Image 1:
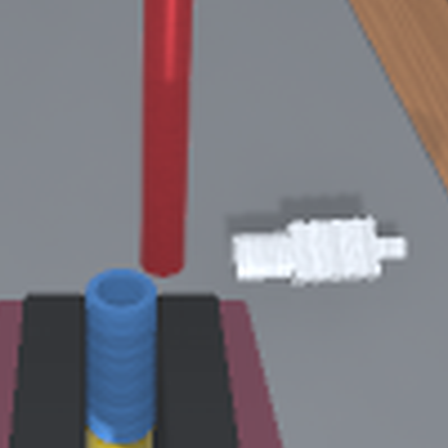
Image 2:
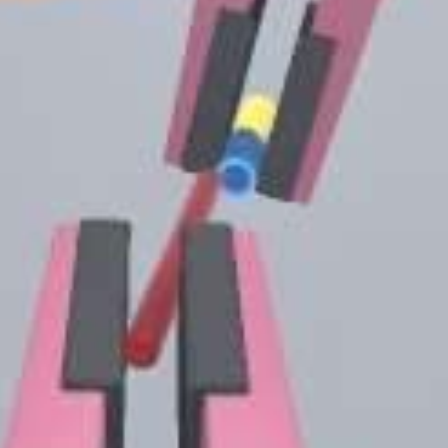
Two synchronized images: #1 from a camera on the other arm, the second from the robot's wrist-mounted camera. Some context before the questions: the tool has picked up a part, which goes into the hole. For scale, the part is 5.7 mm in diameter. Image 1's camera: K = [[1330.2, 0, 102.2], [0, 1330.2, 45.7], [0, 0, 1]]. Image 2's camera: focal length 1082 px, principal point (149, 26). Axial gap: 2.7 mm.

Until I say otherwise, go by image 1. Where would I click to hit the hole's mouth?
(121, 290)
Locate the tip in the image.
(162, 266)
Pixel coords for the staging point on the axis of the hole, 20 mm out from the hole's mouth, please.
(122, 153)
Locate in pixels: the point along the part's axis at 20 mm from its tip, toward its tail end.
(165, 128)
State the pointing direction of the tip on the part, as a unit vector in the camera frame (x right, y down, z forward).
[0.00, 0.89, 0.46]
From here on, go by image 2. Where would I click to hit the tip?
(208, 181)
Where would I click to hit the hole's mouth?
(235, 178)
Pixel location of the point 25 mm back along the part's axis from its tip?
(190, 227)
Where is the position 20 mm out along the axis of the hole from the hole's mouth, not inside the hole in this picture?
(223, 214)
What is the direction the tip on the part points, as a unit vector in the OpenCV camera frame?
[0.19, -0.20, 0.96]
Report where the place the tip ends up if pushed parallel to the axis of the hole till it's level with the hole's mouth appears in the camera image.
(210, 176)
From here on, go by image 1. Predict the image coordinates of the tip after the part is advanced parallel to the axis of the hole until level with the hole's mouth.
(162, 284)
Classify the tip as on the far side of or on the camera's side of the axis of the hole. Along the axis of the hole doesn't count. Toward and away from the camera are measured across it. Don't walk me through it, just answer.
Far side
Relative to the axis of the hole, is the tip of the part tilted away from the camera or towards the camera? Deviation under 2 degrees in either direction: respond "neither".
neither
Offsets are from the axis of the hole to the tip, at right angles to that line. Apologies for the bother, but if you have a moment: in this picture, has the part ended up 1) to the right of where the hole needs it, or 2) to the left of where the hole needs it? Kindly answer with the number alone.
1
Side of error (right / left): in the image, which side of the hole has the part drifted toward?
Right
